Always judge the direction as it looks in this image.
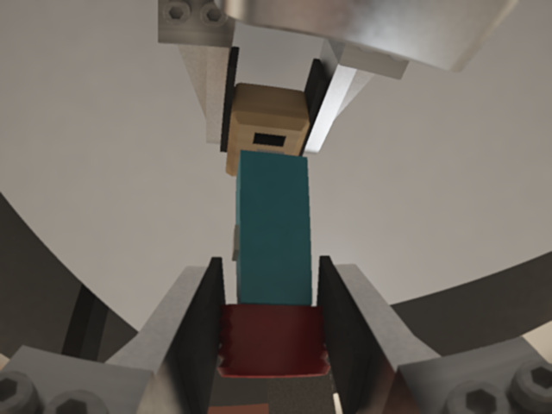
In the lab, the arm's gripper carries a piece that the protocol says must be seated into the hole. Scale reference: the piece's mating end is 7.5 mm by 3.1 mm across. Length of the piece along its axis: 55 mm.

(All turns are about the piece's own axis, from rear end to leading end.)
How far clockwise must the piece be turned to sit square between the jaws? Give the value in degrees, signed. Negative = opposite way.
-9.7

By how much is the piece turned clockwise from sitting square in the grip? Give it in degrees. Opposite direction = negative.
+9.7
